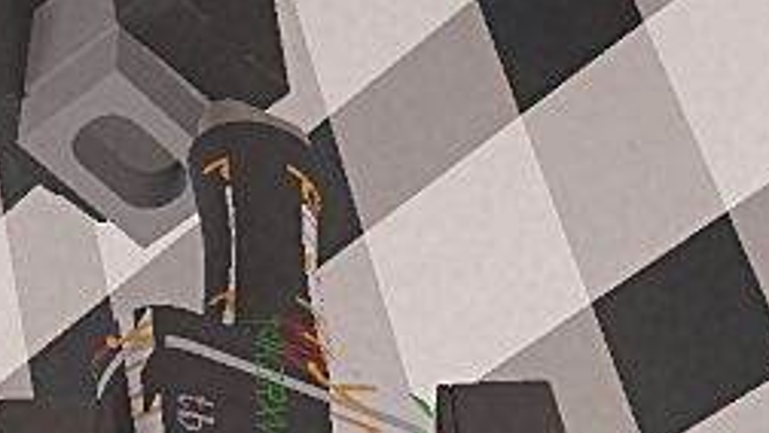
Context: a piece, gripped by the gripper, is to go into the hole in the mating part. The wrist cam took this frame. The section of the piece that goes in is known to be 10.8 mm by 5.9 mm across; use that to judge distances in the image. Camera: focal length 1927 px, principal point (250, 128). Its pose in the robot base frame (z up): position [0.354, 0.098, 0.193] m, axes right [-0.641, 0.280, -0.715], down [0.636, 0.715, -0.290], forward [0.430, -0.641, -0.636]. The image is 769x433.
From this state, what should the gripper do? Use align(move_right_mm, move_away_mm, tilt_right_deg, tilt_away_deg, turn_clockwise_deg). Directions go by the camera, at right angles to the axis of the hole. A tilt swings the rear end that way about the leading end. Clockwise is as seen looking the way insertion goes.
align(-11.6, 3.8, -1, 4, 22)
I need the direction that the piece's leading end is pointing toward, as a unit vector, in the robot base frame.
[0.04, -0.93, -0.35]
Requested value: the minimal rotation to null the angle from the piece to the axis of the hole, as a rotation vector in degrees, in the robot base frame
[-2, 1, -3]
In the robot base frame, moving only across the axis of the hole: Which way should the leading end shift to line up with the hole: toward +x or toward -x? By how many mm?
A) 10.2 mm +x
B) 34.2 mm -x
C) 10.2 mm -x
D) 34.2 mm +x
A
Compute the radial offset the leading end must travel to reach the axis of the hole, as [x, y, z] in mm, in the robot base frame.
[10.2, -2.4, 6.3]
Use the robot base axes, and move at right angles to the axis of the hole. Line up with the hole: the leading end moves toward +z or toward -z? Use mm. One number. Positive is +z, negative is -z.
+6.3
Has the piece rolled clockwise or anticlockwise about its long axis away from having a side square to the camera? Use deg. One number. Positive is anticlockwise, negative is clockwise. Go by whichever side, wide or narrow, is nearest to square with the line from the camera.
-30
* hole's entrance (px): (130, 162)
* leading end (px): (253, 134)
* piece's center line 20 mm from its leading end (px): (261, 262)
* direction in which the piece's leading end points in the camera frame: [-0.03, -0.54, 0.84]
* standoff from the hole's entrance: 0.4 mm
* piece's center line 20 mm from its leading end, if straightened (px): (258, 274)
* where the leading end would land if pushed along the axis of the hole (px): (253, 132)
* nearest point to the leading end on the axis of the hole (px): (130, 165)
